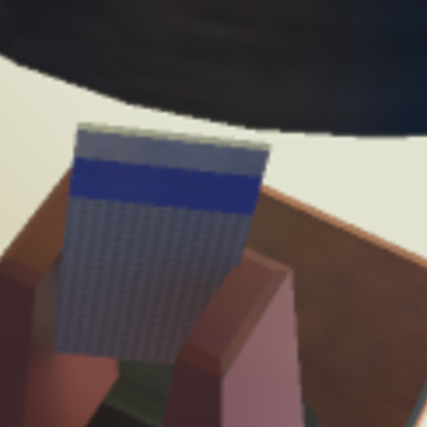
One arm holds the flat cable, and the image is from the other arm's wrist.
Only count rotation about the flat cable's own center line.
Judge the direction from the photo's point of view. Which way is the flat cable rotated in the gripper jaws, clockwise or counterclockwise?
counterclockwise

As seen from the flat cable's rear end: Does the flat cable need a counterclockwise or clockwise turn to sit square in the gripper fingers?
counterclockwise
